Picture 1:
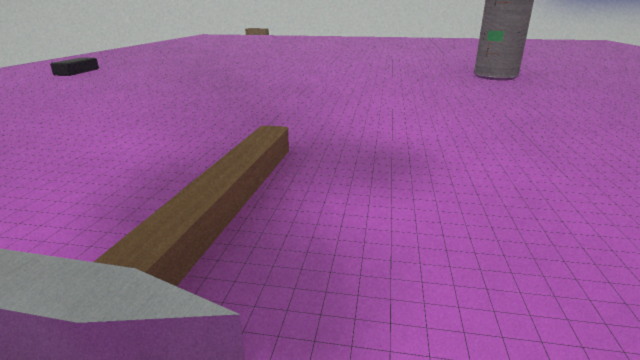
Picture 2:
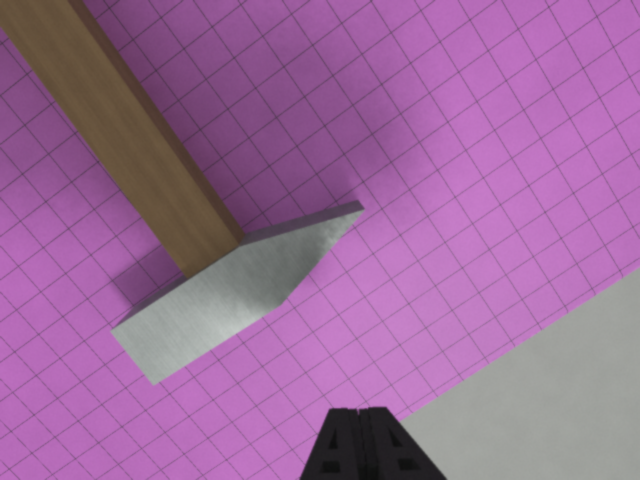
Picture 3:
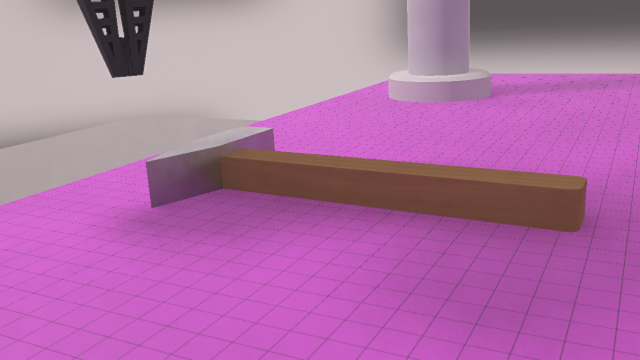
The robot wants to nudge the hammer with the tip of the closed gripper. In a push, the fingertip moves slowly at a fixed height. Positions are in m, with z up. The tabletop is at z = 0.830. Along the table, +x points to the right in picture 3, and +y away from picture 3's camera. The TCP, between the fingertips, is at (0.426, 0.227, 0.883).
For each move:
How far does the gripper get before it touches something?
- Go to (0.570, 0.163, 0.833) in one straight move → About 0.122 m
